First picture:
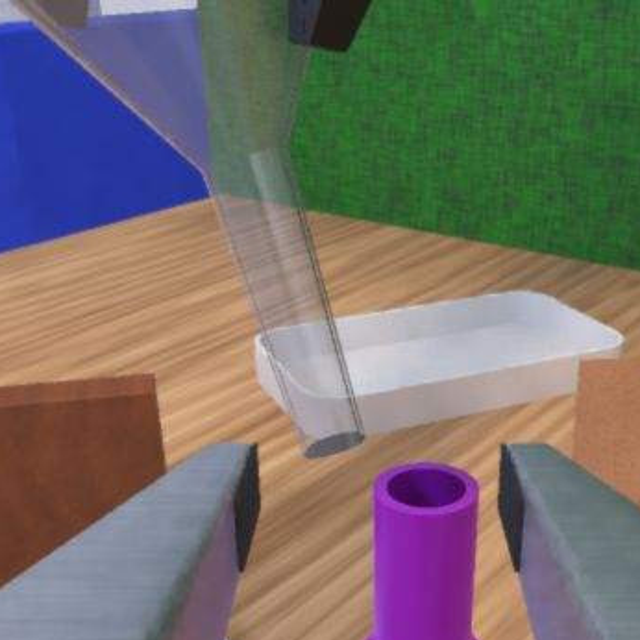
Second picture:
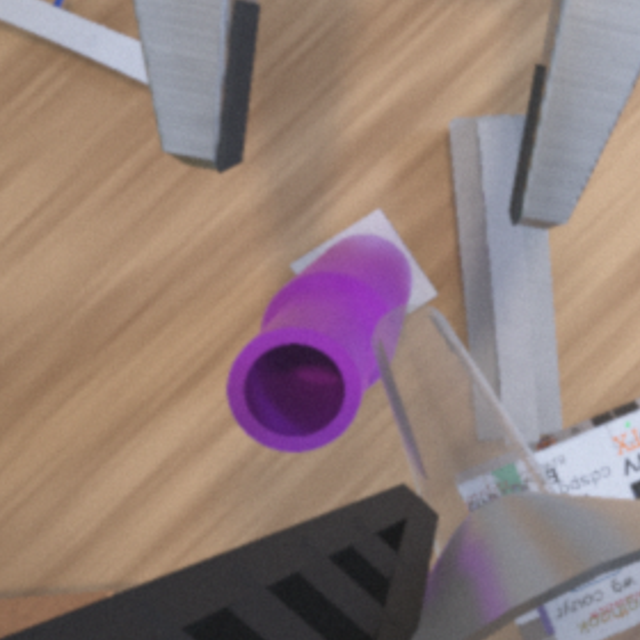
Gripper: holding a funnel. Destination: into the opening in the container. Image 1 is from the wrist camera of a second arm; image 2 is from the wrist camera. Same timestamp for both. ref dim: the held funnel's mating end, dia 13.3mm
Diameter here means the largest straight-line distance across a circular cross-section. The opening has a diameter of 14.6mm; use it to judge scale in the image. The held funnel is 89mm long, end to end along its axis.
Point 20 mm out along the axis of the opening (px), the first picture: (428, 386)
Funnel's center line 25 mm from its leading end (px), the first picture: (287, 296)

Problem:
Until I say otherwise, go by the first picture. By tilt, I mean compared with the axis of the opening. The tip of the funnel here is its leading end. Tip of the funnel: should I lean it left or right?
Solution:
Left.

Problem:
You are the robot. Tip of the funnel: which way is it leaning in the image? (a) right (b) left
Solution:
a
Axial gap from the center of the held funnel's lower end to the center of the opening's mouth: 16 mm
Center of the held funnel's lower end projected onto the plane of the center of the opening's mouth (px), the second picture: (415, 318)
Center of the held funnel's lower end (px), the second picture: (411, 339)
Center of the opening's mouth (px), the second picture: (295, 390)
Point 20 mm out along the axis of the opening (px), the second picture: (269, 430)

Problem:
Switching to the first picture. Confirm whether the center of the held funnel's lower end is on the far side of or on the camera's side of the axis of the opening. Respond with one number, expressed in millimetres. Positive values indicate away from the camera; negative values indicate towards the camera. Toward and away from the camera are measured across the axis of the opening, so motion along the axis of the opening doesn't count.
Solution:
-14

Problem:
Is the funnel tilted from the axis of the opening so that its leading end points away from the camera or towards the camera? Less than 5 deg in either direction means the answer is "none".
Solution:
Towards
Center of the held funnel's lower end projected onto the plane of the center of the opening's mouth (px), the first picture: (337, 527)
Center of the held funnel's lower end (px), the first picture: (334, 446)
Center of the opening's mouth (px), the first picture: (426, 487)

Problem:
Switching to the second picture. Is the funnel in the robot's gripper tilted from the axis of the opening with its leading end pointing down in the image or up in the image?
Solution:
Up

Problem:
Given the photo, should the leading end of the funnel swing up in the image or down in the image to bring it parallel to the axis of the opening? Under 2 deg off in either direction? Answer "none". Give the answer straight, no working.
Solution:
Down

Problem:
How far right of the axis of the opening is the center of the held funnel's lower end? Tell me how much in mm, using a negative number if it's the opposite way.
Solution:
18

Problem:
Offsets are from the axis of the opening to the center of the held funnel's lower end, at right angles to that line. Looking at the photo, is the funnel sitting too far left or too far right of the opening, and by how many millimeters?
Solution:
Too far right, 18 mm
